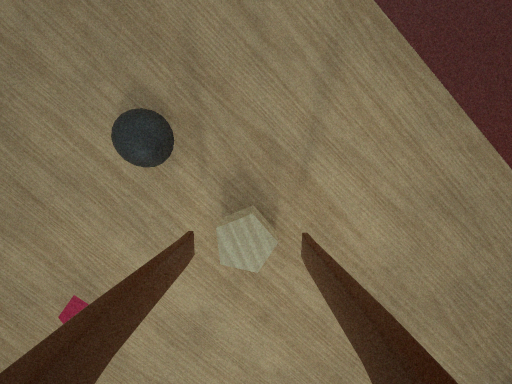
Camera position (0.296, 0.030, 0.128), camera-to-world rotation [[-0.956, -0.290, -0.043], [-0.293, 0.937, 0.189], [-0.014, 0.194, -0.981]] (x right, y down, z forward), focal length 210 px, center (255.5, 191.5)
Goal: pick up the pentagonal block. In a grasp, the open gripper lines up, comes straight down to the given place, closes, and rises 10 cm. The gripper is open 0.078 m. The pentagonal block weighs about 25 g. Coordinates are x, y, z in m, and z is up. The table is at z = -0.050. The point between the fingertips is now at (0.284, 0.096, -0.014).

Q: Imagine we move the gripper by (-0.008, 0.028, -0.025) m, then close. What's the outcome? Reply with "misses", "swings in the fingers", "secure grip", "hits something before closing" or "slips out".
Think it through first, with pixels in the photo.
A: Open fingertips: (204, 261) and (293, 263)
Their height above the table: 0.012 m
Way in: clear.
The fingers overlap it by 0.014 m from their tips.
Width at the pads: 0.034 m
Once gripped, the pads press on it about 20° from head-on.
Weight: about 25 g
Center of mass: (245, 238), 0.019 m horizontally from the middle of where it's gripped
The pads can hold that.
Answer: secure grip
